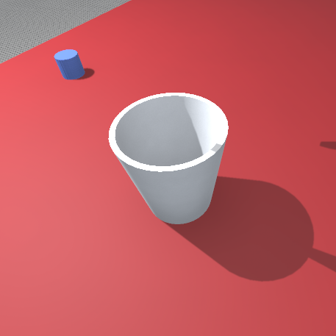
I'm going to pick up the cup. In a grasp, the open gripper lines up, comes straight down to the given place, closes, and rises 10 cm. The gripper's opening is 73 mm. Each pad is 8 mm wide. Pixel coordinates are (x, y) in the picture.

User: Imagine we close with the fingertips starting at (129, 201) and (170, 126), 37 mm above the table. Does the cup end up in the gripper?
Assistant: Yes.
